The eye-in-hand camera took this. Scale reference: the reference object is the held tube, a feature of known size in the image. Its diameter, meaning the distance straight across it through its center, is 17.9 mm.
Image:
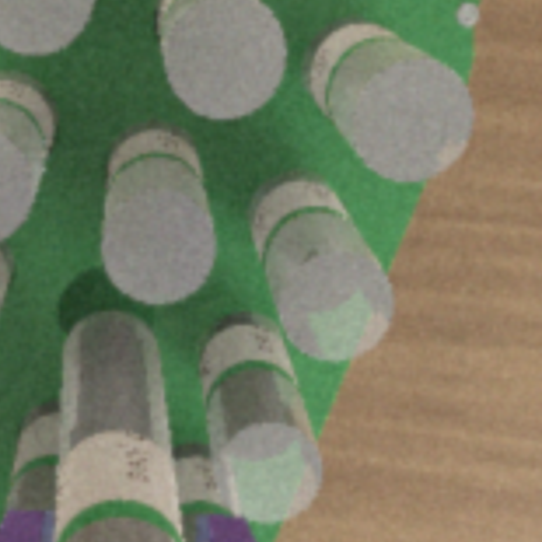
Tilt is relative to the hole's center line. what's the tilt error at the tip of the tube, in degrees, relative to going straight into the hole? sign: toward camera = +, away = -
+3°
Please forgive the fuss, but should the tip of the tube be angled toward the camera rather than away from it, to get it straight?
No
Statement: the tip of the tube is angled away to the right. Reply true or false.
false
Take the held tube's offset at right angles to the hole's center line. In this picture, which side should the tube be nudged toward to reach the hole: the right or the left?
It should be nudged toward the left.
